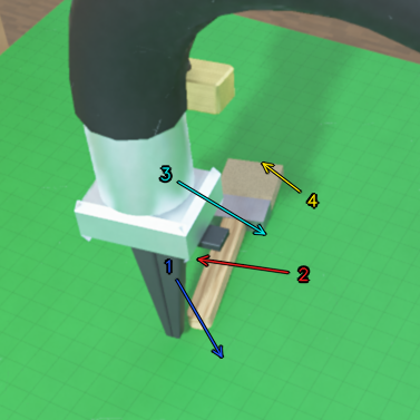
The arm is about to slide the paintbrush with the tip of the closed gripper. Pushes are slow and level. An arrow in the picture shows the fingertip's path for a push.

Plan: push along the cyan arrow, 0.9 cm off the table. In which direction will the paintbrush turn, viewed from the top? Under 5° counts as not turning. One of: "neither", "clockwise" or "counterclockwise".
clockwise
